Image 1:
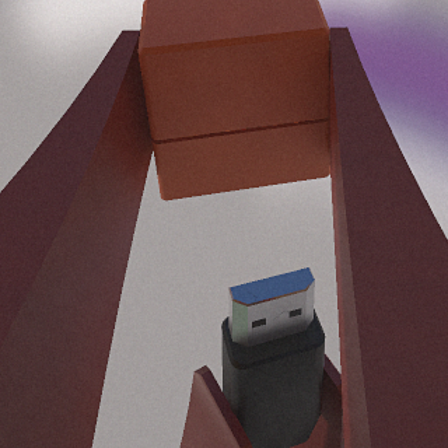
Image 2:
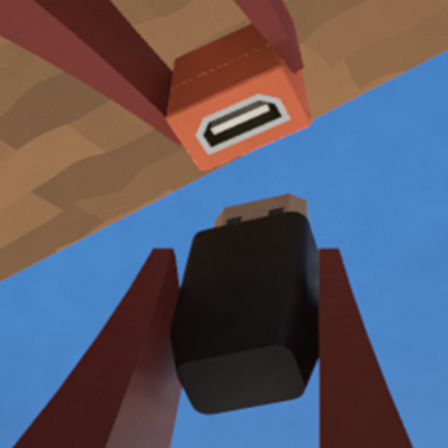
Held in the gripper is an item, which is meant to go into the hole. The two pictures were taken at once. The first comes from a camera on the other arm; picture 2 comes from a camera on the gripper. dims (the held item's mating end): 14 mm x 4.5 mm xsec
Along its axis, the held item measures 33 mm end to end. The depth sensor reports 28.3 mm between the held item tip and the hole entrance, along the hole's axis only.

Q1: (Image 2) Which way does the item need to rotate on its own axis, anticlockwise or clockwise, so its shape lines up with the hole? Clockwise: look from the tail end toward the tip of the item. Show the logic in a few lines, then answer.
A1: Across its tip, its midline runs from (216, 221) to (307, 201)
Matched to the hole, that would run from (219, 227) to (305, 195)
So it's rolled about 9° clockwise
Final answer: anticlockwise
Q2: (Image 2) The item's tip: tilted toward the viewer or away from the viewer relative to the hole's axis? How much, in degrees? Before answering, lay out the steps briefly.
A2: Tip at (261, 211)
30 mm back along its center line: (243, 363)
If it were straight, that would be at (271, 375)
The difference has a component of 11.8 px toward the viewer
At about 5.97 px/mm, that's 11.8 / 5.97 = 2.0 mm
Its tail end leans asin(2.0 / 30) = 4° that way, so its tip points away from the viewer
Final answer: 4° away
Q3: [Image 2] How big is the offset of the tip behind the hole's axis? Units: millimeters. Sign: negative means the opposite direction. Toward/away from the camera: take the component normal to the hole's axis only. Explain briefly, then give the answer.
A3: Image 2: tip at (261, 211), hole at (240, 121)
Image 1: tip at (273, 286), hole at (243, 155)
Let g be the gap along the axis, d the offset away from image 2's camera, and s the offset to the right in image 2
s ≈ 2.8 mm
In image 2 it looks 13.2 mm out along the axis: 0.51 g + 0.86 d - 0.02 s = 13.2
In image 1 it looks 20.8 mm out along the axis: 0.73 g - 0.61 d - 0.3 s = 20.8
Solving: g = 28.4 mm, d = -1.4 mm
Final answer: -1.4
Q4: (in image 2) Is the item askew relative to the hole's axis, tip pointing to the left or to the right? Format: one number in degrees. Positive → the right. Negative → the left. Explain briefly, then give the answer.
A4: Tip at (261, 211)
30 mm back along its center line: (243, 363)
If it were straight, that would be at (271, 375)
The difference has a component of 27.6 px to the left
At about 9.01 px/mm, that's 27.6 / 9.01 = 3.1 mm
Its tail end leans asin(3.1 / 30) = 6° that way, so its tip points to the right
Final answer: 6
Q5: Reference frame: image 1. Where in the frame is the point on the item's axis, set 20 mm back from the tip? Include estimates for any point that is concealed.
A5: (272, 376)
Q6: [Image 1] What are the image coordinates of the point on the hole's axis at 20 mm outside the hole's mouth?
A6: (251, 253)
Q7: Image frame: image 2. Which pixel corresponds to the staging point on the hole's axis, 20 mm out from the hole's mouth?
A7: (241, 186)
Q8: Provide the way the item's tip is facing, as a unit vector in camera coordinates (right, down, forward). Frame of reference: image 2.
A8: [-0.01, -0.51, 0.86]
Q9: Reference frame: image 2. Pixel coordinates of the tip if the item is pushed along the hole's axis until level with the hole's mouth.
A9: (255, 114)
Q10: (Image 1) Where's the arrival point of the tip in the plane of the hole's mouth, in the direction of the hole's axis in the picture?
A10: (265, 152)
